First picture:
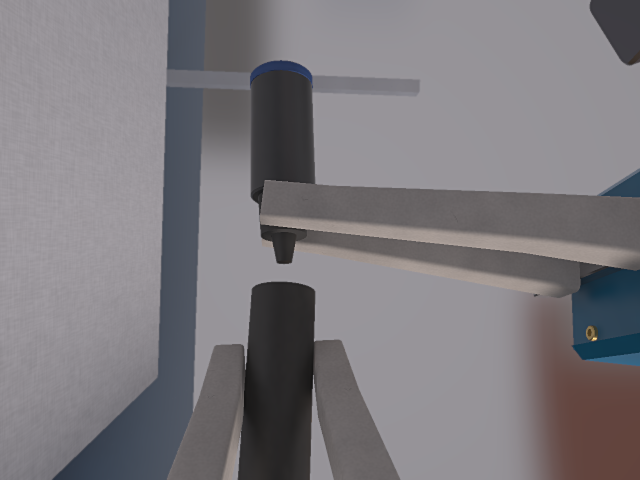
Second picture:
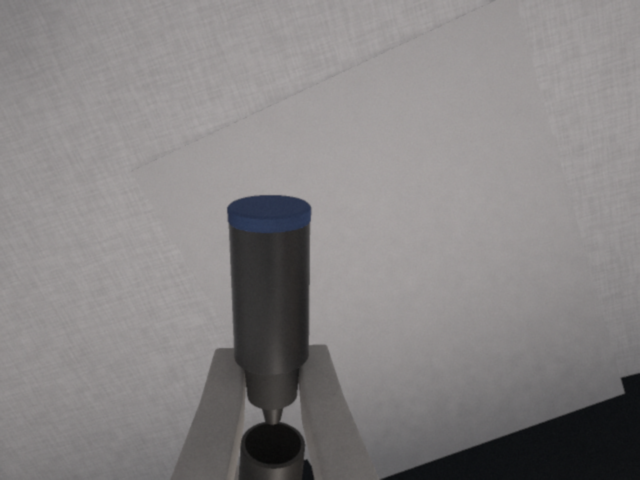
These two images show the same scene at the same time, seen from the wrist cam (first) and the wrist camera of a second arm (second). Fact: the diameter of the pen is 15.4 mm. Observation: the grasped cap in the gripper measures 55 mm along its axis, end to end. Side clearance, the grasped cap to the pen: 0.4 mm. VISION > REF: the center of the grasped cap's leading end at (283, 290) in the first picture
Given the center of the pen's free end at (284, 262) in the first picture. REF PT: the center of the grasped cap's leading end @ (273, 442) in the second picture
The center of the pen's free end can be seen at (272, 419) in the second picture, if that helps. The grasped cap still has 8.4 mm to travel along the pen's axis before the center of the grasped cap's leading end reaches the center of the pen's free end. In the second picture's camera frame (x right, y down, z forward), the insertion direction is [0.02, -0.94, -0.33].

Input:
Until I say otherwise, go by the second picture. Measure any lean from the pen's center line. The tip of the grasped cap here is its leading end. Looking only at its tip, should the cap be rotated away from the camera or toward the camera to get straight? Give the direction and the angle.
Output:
Away from the camera, 3.8°

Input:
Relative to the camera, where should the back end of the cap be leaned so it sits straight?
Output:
Toward the camera

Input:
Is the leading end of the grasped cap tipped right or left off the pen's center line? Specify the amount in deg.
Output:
right, 4.4°

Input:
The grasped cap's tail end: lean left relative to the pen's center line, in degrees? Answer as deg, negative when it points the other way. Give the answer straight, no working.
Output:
4.4
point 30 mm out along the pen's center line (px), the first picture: (285, 366)
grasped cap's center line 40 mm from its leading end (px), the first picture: (276, 436)
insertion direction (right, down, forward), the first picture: [-0.03, -0.96, 0.28]
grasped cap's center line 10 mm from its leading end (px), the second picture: (270, 469)
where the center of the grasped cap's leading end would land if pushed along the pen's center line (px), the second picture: (272, 418)
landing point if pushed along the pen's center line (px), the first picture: (283, 262)
